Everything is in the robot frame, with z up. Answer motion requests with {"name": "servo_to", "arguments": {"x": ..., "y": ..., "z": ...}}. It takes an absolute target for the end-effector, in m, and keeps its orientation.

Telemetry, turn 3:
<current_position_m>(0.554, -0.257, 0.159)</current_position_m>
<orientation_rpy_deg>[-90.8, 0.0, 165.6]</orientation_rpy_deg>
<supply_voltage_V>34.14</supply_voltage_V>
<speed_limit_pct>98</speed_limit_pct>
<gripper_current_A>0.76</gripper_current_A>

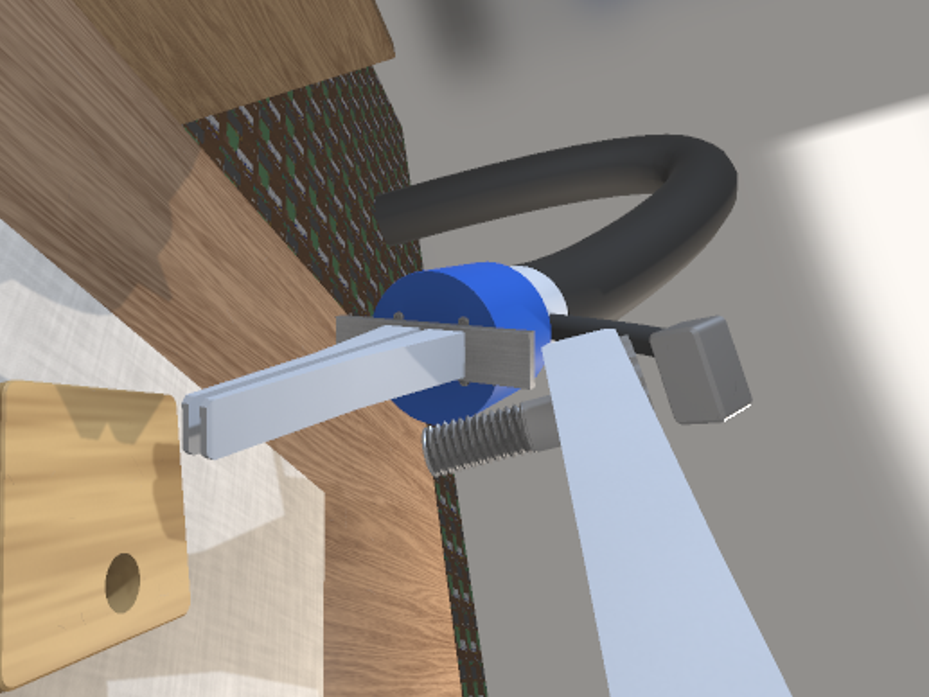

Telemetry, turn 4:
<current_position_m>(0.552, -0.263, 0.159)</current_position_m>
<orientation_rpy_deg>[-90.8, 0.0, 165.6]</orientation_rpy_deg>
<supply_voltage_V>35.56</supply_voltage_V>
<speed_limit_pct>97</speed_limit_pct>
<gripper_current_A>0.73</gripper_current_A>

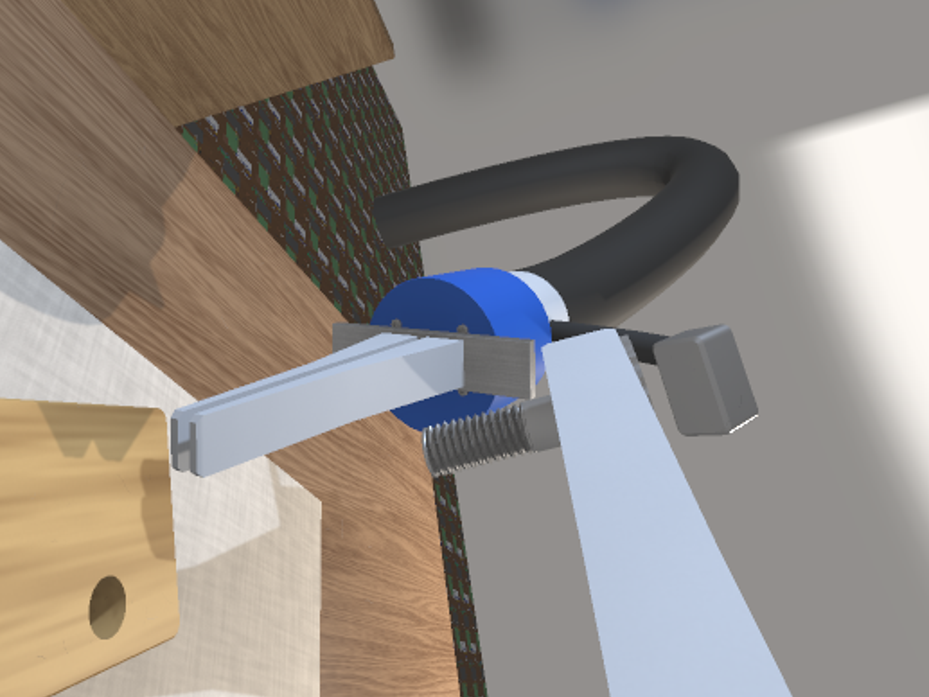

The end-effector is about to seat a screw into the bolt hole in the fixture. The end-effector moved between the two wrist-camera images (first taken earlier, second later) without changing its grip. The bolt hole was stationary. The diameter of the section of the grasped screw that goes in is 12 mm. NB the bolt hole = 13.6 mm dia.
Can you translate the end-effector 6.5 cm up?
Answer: {"name": "servo_to", "arguments": {"x": 0.552, "y": -0.263, "z": 0.224}}
